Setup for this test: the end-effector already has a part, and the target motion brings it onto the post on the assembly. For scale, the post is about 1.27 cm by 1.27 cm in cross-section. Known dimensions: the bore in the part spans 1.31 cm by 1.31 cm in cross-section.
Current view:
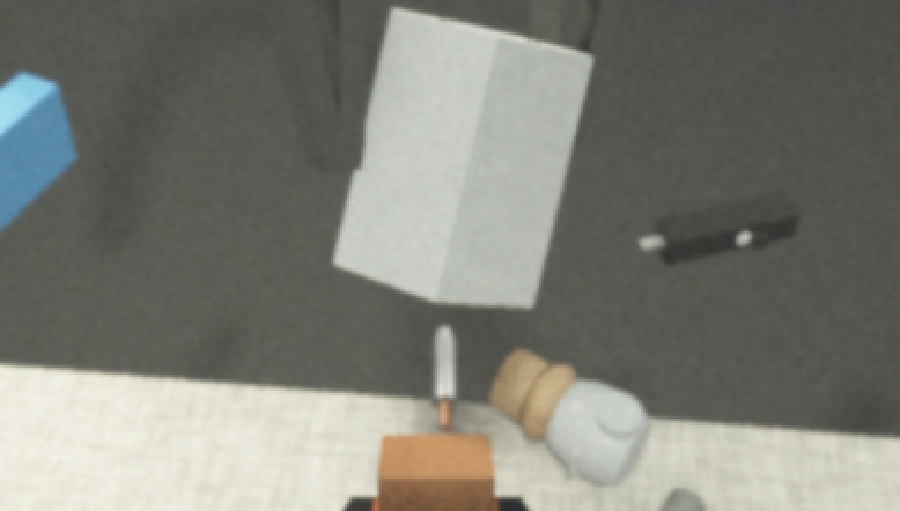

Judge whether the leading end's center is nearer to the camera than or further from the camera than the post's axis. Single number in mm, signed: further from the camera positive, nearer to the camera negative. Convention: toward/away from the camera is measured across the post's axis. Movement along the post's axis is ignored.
+21.5
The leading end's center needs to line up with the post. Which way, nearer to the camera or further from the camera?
nearer
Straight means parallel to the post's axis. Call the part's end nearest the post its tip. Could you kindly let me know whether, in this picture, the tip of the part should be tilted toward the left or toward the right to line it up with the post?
The tip should be tilted toward the right.
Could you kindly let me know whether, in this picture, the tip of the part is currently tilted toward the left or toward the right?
The tip is tilted toward the left.
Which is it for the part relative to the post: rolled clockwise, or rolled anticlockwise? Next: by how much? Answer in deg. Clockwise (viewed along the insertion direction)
anticlockwise, 1.8°
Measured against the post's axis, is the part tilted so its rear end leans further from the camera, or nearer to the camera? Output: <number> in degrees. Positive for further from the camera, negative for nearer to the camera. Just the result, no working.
-1.1
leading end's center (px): [431, 271]
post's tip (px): [436, 455]
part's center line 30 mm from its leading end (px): [485, 47]
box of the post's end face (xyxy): [376, 434, 495, 478]
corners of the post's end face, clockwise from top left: [381, 434], [490, 434], [495, 478], [376, 478]
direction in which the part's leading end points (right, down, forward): [-0.23, 0.97, 0.07]
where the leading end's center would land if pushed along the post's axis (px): [431, 392]
